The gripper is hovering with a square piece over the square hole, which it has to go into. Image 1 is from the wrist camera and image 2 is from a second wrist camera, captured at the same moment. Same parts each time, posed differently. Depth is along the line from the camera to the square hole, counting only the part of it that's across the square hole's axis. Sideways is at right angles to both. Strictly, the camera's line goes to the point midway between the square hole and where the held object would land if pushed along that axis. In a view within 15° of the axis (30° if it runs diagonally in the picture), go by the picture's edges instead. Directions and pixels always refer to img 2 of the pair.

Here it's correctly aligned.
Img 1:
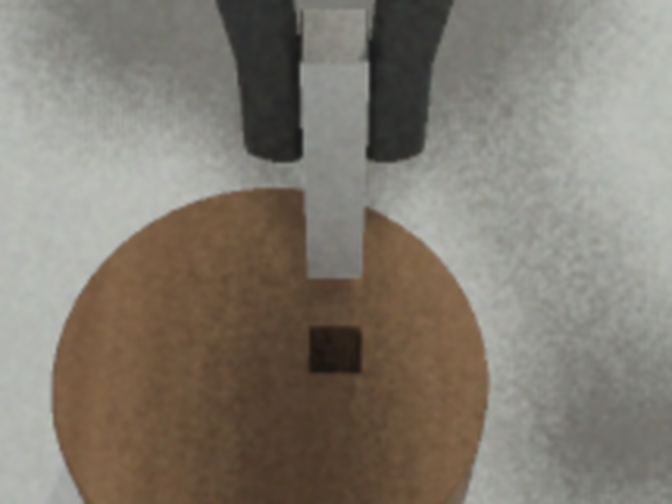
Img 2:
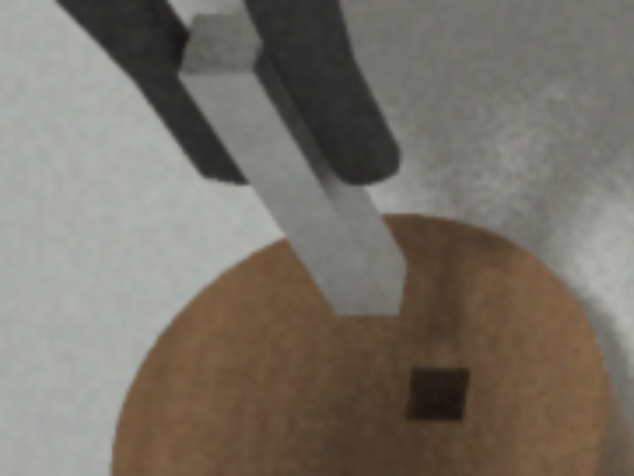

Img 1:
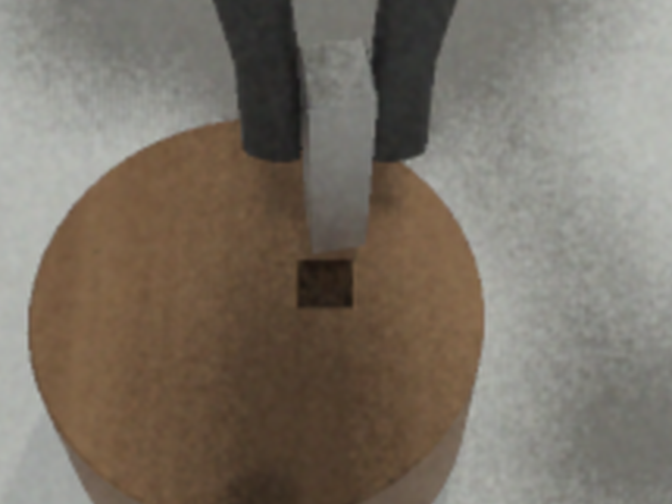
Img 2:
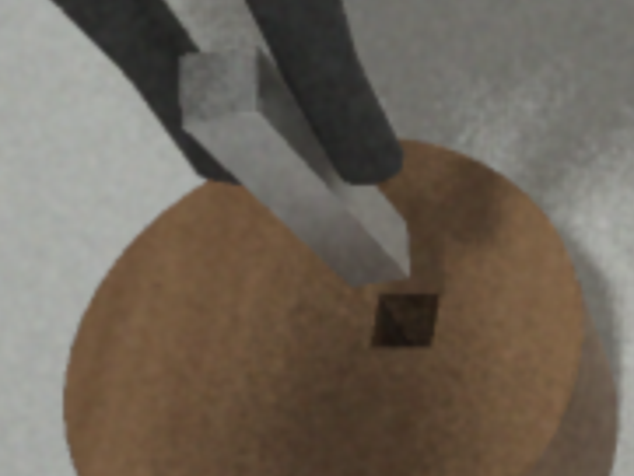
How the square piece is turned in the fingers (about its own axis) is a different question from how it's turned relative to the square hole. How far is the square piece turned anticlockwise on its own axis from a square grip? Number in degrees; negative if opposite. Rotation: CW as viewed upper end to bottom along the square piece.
+9

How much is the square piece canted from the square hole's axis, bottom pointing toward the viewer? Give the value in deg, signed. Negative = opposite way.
-9

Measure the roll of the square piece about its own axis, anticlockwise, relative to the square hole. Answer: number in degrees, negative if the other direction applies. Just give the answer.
+9

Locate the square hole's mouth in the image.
(404, 319)

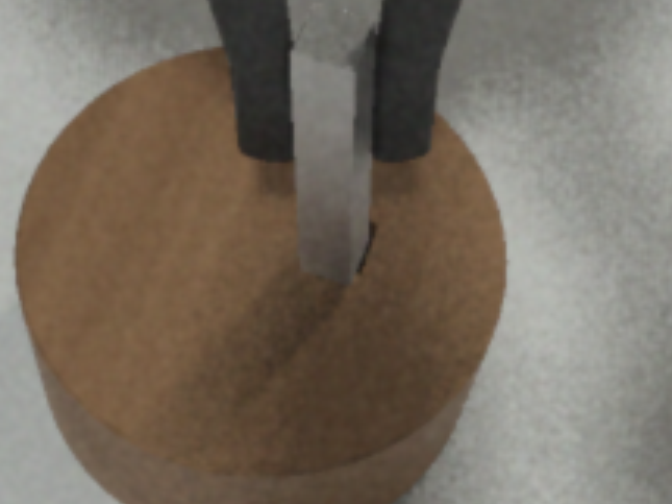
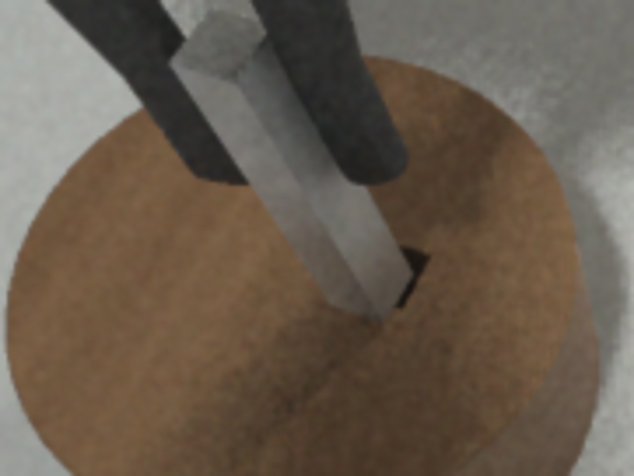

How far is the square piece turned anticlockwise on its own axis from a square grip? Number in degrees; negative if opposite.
-20

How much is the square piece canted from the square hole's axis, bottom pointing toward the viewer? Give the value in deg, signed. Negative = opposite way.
+3

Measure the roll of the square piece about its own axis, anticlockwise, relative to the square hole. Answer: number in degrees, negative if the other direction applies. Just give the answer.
-2

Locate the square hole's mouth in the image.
(386, 271)

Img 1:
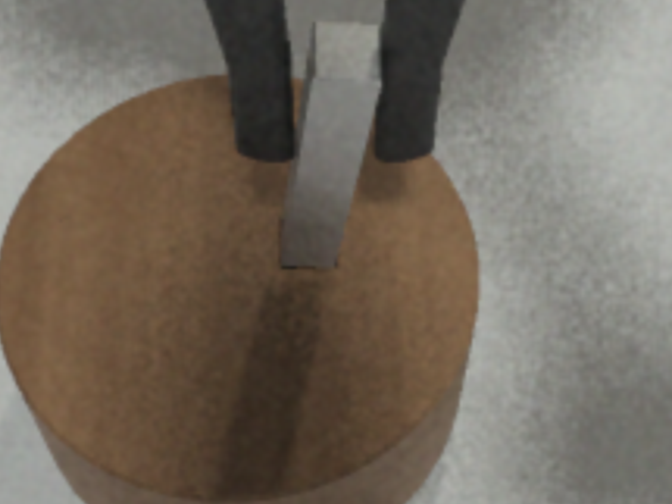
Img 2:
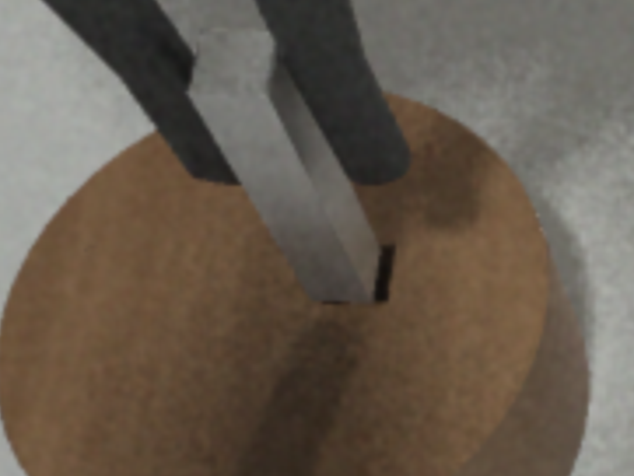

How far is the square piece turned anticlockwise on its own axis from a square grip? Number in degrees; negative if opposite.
0

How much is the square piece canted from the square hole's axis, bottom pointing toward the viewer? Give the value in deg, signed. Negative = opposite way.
-7

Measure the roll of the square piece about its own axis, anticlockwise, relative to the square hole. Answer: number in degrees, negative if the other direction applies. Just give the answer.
-2

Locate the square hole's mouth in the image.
(358, 274)

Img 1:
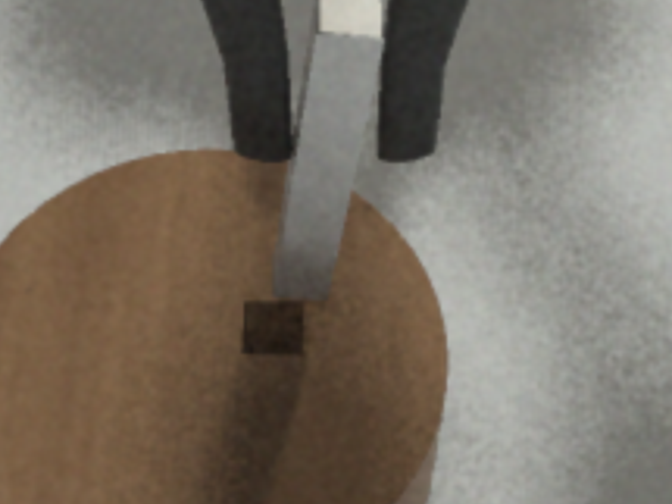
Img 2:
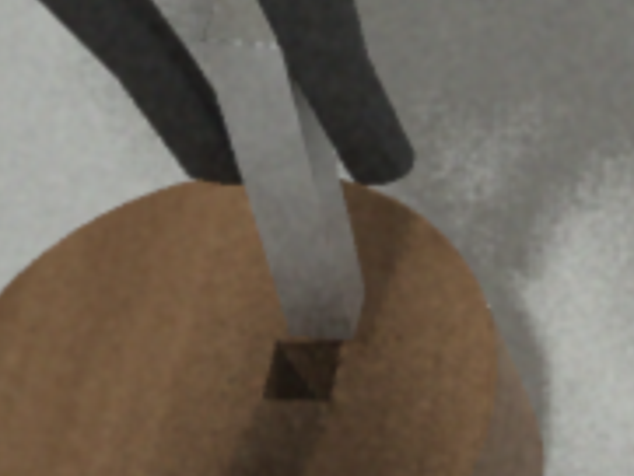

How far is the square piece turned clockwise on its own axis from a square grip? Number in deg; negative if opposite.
0

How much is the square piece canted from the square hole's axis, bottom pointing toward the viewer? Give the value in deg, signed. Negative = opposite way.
0

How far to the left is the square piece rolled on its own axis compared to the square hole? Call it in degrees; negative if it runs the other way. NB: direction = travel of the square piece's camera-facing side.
-1

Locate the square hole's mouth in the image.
(301, 369)
